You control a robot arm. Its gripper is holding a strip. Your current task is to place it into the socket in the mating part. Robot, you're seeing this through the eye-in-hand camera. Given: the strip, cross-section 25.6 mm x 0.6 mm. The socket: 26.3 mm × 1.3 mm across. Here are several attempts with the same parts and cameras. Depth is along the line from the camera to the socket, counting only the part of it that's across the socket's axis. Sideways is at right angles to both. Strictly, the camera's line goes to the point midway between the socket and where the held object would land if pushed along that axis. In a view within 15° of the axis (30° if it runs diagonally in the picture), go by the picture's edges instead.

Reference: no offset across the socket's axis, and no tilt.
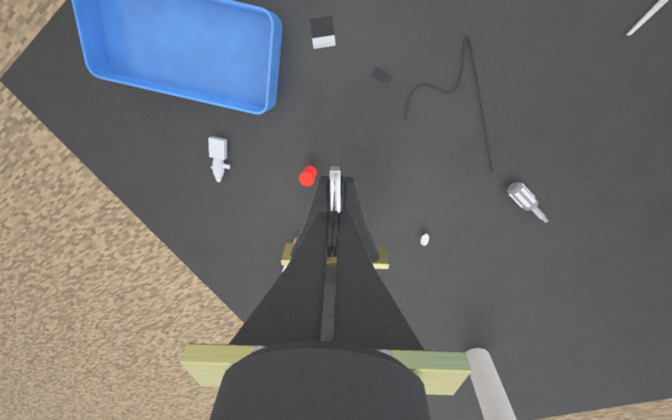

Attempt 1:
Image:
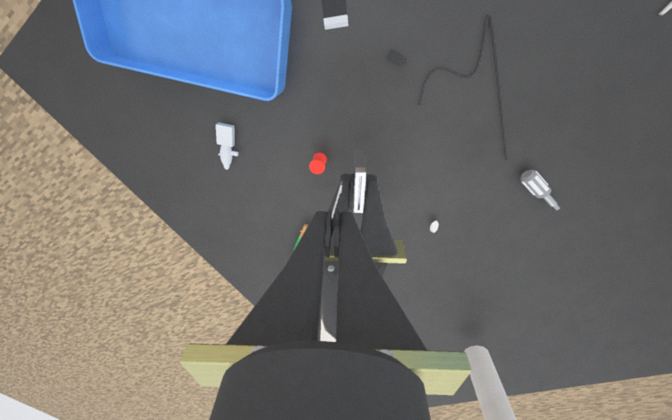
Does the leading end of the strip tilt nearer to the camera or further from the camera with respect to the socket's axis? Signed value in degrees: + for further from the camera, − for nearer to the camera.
-1
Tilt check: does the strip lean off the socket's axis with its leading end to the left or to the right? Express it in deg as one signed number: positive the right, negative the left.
4
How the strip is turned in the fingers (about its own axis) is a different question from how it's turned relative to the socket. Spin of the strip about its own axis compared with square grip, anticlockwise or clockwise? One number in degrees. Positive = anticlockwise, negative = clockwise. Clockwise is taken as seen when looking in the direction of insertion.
-13
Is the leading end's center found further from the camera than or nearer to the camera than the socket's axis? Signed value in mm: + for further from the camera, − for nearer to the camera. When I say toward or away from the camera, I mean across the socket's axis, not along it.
-0.8
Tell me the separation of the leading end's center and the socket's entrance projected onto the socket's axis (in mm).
3.6 mm

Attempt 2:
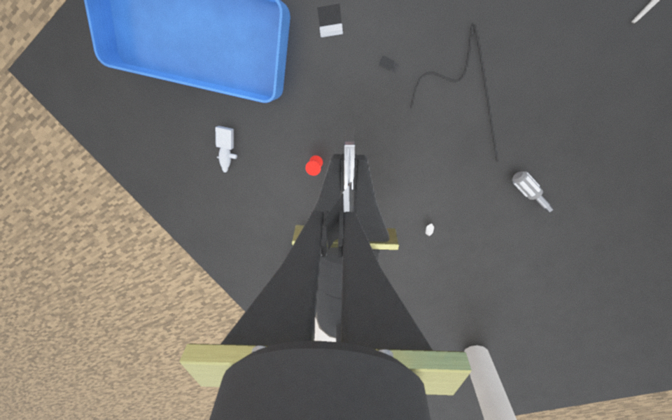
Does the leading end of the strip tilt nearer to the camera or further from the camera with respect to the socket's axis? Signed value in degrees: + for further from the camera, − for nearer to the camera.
-7
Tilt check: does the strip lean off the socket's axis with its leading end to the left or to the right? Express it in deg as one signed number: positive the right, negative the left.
27
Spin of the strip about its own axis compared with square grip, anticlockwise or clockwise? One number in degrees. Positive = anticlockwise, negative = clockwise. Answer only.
2
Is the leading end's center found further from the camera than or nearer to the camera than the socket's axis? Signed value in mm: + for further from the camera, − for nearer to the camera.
7.7
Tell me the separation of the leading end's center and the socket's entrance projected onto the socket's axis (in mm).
19.3 mm

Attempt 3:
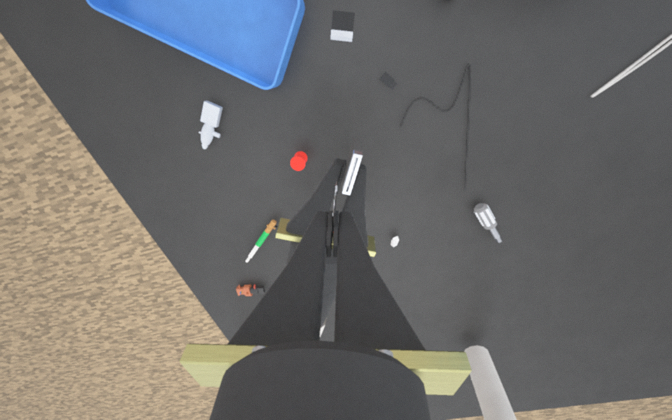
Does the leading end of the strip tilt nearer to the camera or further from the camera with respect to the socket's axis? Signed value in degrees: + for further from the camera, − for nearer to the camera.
3
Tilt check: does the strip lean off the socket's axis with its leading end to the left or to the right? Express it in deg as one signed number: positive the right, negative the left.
-1
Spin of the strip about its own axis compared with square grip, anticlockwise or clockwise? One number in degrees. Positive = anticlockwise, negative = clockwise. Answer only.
-6
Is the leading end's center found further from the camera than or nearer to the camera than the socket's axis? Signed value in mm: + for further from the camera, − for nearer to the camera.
1.8
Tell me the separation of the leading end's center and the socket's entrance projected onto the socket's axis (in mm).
24.0 mm

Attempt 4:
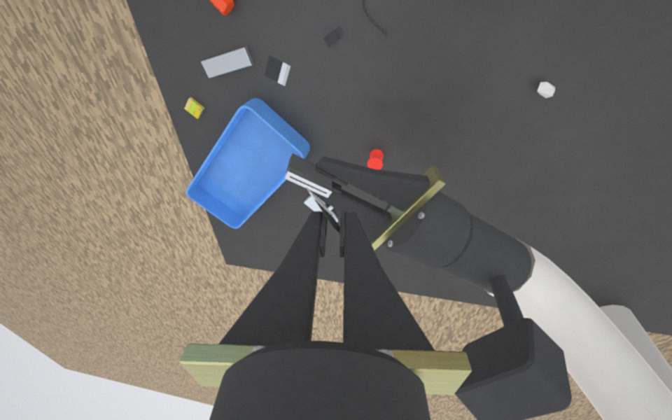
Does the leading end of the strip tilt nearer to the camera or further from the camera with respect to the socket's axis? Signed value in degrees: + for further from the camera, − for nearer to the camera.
-8
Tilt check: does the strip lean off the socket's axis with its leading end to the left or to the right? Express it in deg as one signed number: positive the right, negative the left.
-31
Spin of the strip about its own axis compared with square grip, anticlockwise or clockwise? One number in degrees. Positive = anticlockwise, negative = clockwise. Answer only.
23
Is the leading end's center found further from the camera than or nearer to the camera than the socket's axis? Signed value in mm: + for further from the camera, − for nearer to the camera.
-6.8
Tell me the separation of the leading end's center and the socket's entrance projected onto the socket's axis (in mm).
19.5 mm

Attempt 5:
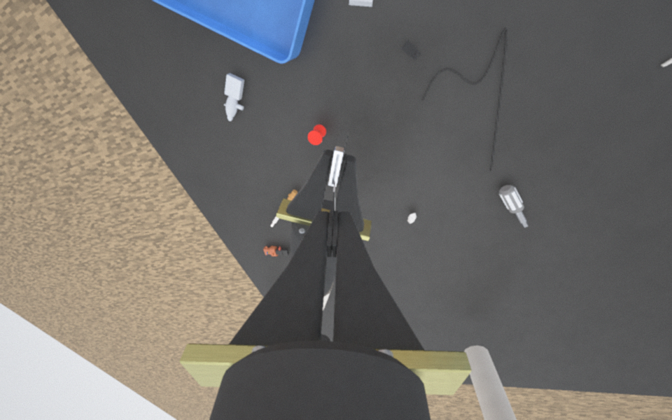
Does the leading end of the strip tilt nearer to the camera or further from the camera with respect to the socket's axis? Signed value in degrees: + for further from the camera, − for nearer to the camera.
10
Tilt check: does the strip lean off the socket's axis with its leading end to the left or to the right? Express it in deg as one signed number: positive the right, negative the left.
-6
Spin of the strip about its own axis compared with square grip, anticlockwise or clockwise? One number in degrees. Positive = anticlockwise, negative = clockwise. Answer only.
0
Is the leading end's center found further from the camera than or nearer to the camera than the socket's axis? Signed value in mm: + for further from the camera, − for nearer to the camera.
-5.1
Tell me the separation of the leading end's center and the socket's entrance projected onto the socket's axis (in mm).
30.4 mm

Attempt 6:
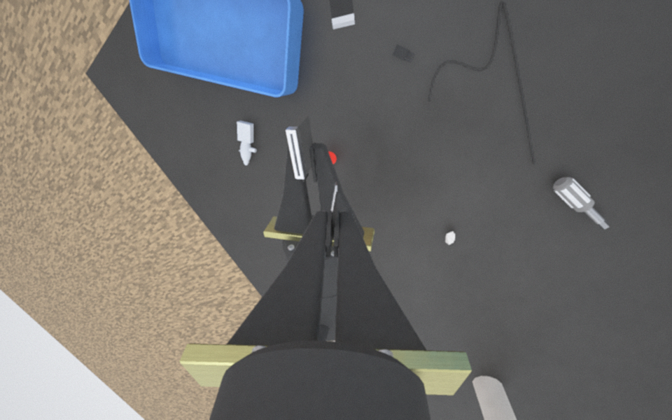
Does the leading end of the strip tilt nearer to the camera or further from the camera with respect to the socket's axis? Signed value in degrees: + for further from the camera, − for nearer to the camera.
9
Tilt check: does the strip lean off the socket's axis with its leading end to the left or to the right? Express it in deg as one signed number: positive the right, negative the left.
-12
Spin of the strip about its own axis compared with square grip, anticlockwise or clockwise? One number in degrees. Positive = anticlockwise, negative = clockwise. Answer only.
-9
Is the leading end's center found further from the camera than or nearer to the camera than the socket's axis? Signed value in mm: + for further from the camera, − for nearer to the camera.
8.3
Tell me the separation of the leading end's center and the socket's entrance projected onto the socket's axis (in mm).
7.8 mm

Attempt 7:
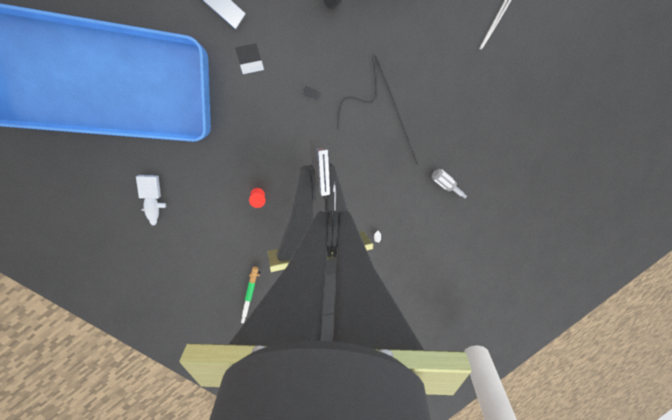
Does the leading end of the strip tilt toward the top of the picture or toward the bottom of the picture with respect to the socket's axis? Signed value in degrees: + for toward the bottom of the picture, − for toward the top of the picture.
-8
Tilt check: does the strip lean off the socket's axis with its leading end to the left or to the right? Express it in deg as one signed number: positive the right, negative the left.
20
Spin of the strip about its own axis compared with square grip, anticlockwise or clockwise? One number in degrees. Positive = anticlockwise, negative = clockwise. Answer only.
0
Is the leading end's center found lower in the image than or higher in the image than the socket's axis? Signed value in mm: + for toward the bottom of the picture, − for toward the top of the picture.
6.2
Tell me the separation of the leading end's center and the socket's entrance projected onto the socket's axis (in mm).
22.3 mm
